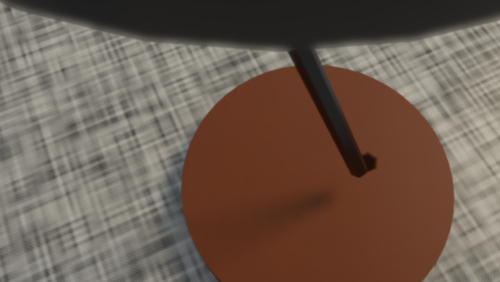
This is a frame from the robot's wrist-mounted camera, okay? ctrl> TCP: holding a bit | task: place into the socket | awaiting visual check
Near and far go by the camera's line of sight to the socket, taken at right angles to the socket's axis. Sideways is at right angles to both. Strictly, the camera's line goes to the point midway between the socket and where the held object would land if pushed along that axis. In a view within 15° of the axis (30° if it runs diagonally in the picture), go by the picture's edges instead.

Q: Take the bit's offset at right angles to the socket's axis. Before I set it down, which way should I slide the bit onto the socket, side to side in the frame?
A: Right
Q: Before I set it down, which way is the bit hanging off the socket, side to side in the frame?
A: Left
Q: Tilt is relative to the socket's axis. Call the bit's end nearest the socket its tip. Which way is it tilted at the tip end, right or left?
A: right
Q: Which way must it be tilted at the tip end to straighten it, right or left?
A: left
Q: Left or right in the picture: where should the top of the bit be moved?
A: Right
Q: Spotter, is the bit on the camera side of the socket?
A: Yes
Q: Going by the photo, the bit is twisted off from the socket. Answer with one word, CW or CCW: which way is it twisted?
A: CCW
